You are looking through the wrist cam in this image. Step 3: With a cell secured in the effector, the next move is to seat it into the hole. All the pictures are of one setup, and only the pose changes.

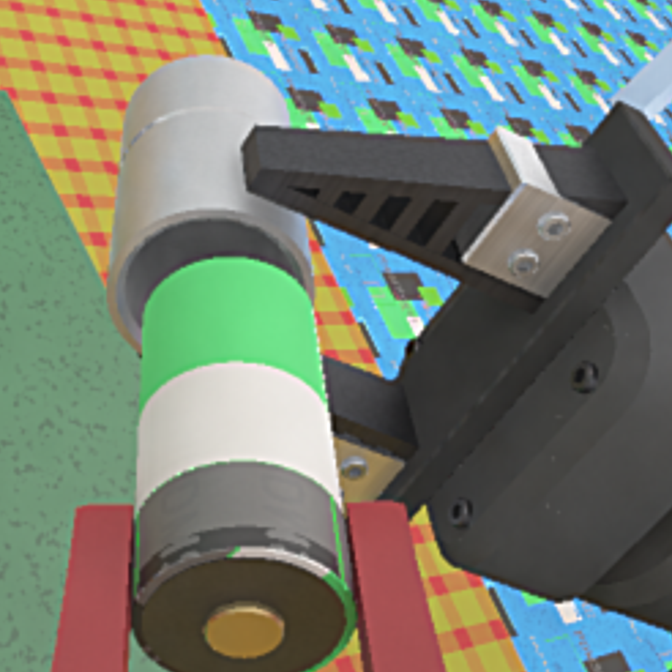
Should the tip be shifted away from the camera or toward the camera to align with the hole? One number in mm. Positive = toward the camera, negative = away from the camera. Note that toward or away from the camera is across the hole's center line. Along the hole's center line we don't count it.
0.5

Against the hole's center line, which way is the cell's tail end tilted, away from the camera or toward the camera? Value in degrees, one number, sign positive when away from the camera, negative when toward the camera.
3
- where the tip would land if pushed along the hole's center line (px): (227, 297)
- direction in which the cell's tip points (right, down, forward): [0.01, -0.51, 0.86]

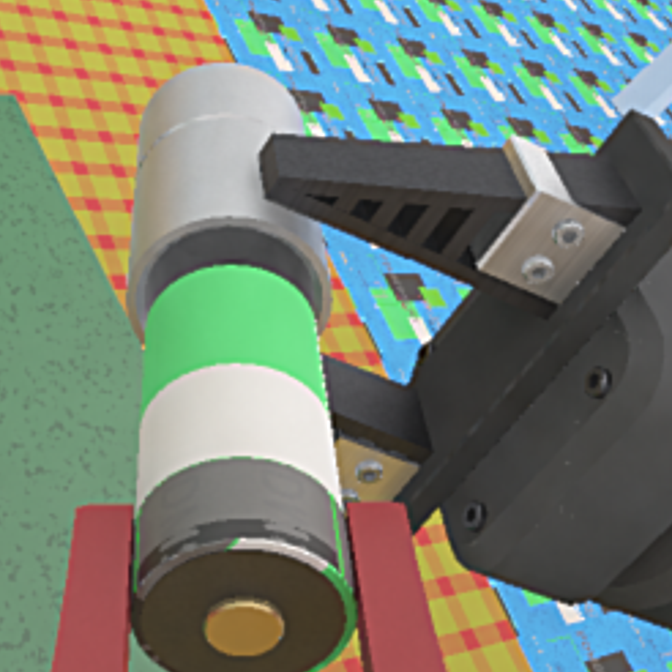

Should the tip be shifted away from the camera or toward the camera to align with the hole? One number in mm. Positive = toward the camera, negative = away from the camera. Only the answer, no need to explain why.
0.0

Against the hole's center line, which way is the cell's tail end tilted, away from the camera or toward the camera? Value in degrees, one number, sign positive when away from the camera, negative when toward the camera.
0
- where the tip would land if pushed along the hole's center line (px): (229, 302)
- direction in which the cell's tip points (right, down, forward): [0.01, -0.47, 0.88]

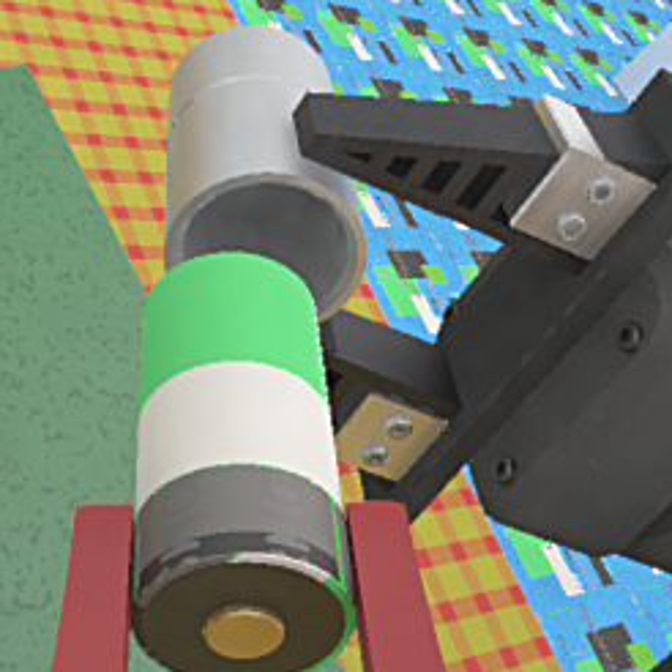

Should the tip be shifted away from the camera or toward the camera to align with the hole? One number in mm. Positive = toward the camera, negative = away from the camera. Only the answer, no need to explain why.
0.9

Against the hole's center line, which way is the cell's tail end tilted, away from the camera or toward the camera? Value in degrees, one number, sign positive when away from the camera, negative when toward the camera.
4
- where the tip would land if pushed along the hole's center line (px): (226, 264)
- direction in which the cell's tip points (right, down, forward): [0.01, -0.54, 0.84]

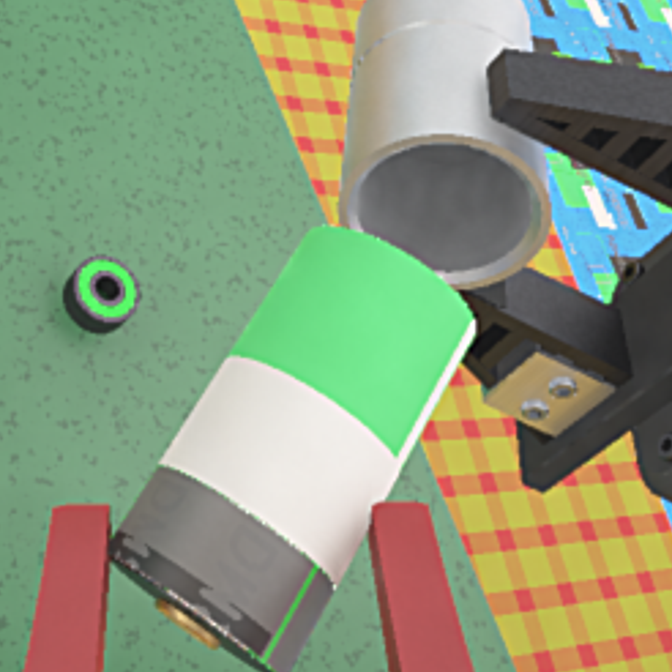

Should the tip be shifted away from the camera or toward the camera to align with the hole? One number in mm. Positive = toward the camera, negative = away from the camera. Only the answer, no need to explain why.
-8.7

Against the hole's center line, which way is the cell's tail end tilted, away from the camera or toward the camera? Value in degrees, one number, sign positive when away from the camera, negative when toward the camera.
20
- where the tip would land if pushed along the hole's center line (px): (393, 171)
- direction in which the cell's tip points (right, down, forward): [0.55, -0.74, 0.39]

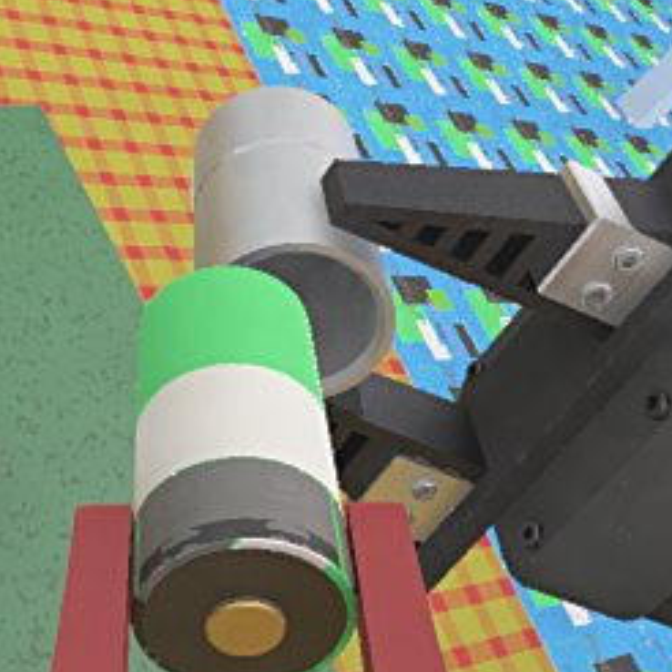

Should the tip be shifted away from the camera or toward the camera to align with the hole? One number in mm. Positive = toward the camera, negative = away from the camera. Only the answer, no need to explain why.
-6.6

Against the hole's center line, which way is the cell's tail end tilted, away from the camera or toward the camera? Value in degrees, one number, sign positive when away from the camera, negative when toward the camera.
0
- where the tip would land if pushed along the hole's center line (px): (222, 297)
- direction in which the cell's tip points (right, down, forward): [-0.01, -0.46, 0.89]

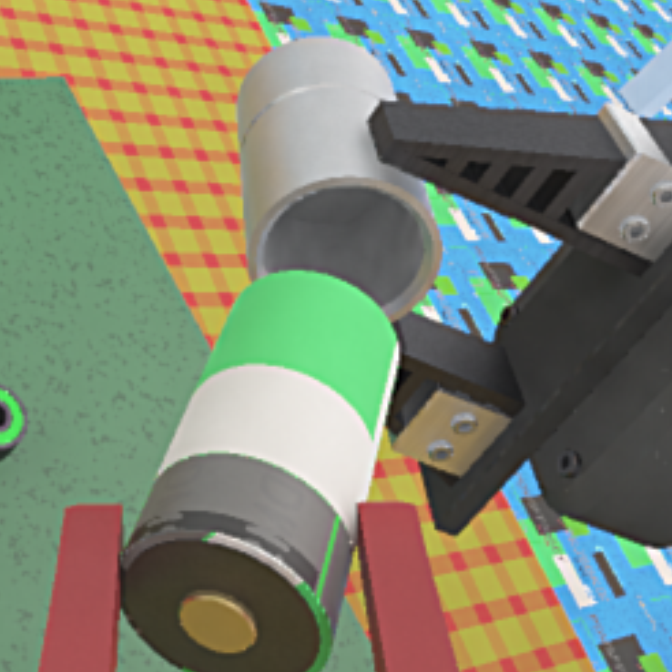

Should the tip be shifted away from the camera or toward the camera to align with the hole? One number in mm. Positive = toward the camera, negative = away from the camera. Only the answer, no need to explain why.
-2.1

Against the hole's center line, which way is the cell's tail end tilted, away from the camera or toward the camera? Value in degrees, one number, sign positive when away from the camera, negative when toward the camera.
-4
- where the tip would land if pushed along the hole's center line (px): (300, 255)
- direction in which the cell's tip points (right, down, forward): [0.31, -0.45, 0.84]
